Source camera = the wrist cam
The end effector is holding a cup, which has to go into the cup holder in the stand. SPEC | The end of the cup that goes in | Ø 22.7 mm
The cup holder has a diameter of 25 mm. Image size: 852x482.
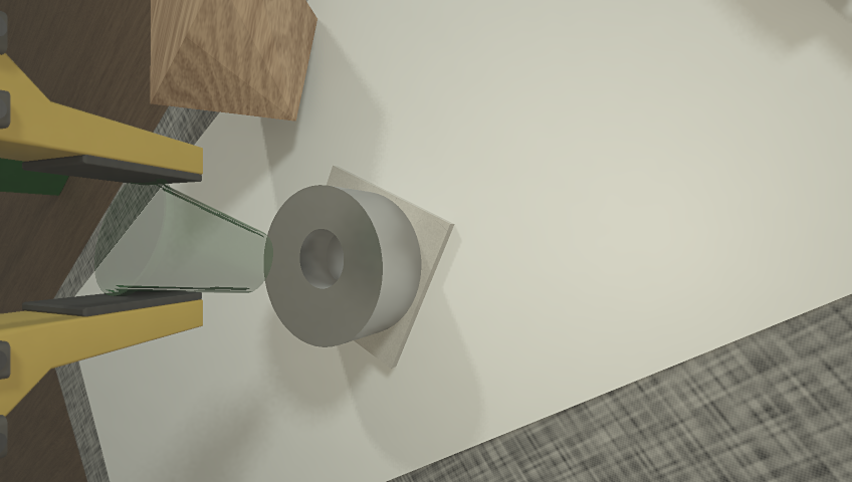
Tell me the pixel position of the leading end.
(250,261)

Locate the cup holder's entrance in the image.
(321,258)

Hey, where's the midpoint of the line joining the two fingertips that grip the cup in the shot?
(173,237)

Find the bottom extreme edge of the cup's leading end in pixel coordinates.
(245,293)

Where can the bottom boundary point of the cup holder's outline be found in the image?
(322,288)

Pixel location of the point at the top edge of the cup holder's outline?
(319,228)

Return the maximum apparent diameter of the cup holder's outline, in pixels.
60 px

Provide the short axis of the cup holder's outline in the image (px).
44 px

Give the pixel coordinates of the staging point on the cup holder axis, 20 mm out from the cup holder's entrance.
(282,260)

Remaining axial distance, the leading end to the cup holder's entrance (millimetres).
31.5 mm

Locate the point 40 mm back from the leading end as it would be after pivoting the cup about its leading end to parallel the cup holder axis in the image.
(124,268)

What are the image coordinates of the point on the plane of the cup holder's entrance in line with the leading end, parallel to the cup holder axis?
(315,258)

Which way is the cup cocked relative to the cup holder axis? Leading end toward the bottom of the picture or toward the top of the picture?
Down

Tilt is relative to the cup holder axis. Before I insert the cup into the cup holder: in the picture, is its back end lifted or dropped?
Lifted

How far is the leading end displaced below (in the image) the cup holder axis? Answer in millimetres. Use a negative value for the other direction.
-0.4

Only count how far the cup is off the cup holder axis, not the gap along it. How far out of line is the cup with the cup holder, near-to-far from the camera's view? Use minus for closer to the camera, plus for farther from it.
+2.9 mm

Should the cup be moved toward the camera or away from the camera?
toward the camera

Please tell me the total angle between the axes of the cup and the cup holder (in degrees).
14°
